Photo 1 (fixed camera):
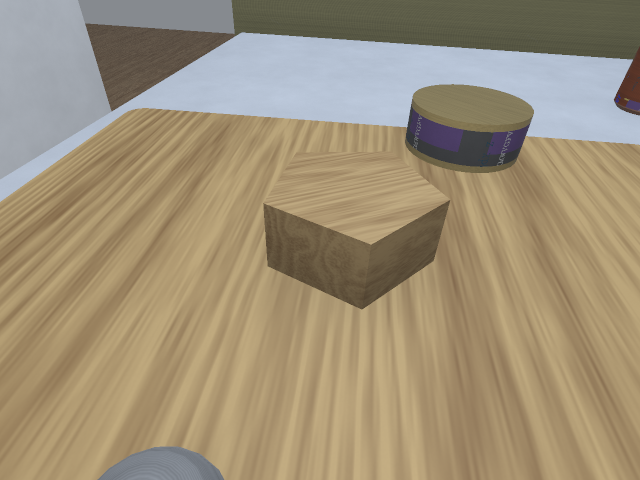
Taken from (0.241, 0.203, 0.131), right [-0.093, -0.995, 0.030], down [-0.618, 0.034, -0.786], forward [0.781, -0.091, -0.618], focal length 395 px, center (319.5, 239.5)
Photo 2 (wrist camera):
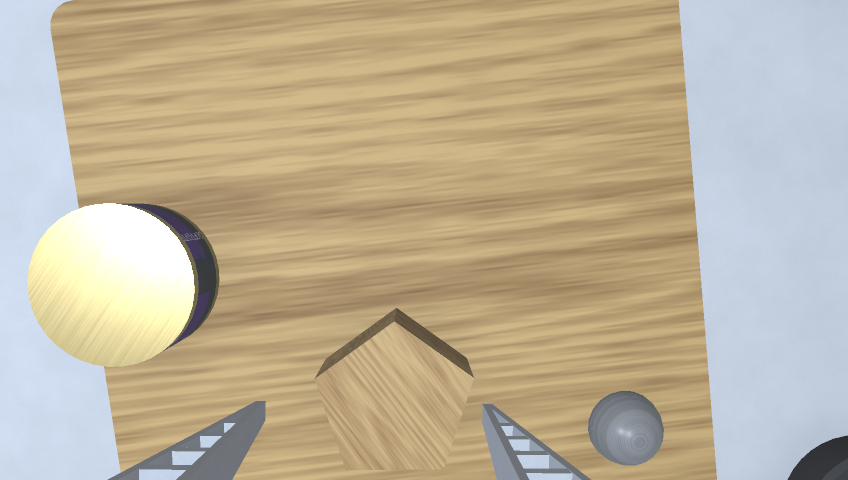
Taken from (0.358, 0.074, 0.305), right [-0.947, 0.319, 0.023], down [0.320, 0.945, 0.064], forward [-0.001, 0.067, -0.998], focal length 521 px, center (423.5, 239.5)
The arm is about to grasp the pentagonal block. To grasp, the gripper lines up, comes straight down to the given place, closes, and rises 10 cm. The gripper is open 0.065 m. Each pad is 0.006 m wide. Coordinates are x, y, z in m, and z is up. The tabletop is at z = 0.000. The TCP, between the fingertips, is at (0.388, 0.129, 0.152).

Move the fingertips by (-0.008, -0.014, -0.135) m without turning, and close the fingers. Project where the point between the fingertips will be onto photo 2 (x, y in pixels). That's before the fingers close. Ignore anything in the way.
(396, 288)

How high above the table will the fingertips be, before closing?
0.017 m

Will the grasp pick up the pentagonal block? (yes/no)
no

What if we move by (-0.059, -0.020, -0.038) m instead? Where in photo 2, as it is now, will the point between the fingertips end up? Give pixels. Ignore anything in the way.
(515, 270)

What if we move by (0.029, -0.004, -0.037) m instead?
(304, 386)
